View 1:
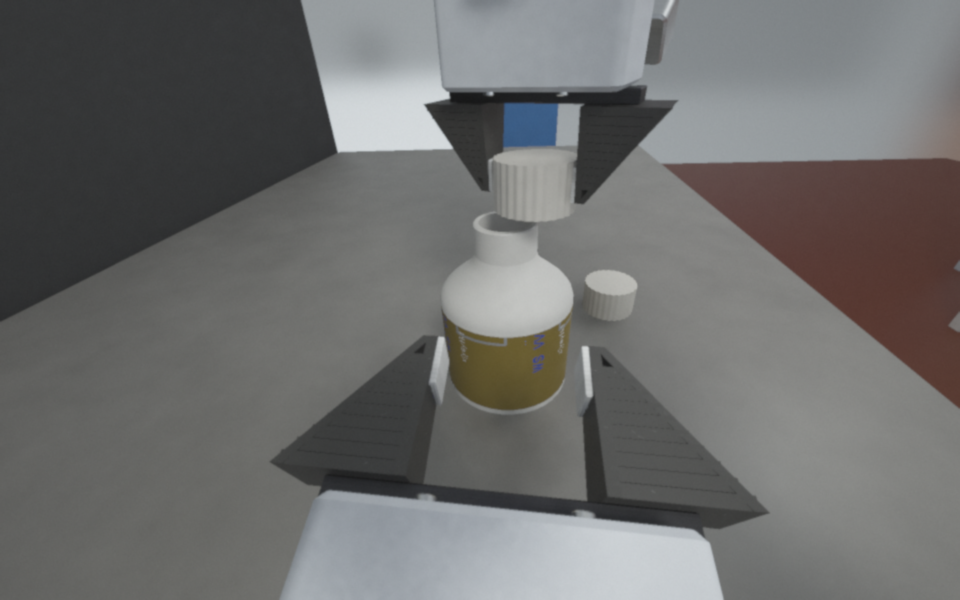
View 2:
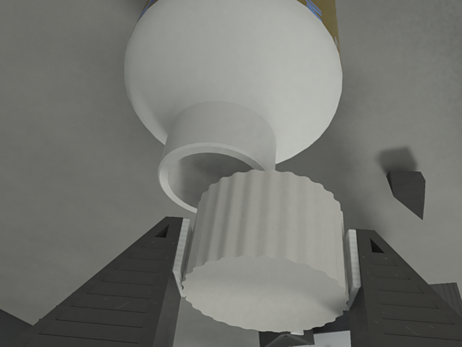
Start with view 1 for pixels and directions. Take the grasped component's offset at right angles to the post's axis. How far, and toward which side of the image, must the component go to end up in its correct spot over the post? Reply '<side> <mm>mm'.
left 16mm
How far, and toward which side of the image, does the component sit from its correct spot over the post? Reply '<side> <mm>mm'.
right 16mm
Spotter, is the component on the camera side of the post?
Yes
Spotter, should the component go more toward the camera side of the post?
No
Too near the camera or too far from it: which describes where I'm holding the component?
Too near the camera.
